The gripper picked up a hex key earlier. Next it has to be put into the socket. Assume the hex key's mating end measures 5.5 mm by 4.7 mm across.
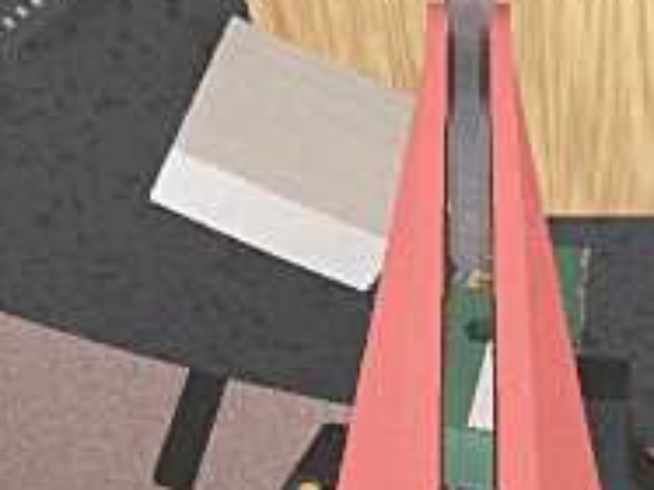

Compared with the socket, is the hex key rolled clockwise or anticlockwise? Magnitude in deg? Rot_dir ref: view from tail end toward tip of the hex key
Hard to tell from this view: somewhere between 2.0° clockwise and 31.0° anticlockwise. A closer look or another angle would help.

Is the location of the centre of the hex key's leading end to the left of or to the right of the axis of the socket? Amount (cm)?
Left, 0.13 cm

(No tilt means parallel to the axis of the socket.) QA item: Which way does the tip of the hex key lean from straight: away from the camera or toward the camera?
The tip leans 11.1° away from the camera.

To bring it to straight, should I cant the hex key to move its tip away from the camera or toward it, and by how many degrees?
Tip toward the camera, 11.1°

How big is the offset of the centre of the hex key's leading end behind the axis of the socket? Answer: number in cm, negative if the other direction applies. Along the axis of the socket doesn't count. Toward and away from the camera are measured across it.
-0.65

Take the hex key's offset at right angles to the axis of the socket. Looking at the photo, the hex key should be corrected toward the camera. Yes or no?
No
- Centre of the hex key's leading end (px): (468, 257)
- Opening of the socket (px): (482, 329)
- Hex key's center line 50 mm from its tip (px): (469, 24)
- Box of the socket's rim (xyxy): [464, 316, 500, 343]
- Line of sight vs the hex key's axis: 30.5°
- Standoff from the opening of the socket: 2.61 cm
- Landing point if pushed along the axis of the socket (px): (475, 361)
